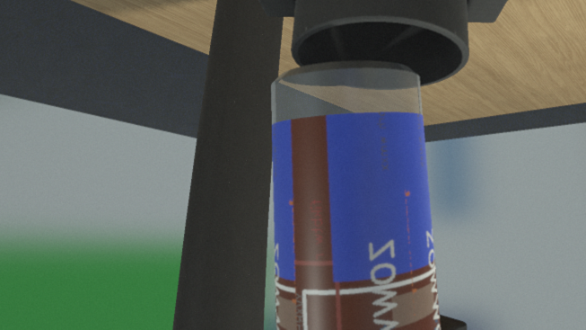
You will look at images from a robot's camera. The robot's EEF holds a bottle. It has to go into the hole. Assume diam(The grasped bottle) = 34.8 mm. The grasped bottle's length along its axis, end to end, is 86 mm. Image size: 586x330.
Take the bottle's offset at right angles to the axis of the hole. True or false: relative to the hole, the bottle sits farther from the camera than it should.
True
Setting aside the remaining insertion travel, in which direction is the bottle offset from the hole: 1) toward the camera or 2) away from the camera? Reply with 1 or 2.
2
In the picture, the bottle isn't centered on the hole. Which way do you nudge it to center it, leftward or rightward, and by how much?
Rightward, 8.0 mm
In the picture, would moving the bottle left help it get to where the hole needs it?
No
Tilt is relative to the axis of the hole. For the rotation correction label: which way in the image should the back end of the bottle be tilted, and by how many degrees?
Left, 6°
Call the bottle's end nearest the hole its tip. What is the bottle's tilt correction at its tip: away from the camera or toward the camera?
The tip needs 11° away from the camera.
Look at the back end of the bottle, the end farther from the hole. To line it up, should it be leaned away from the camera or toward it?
Toward it
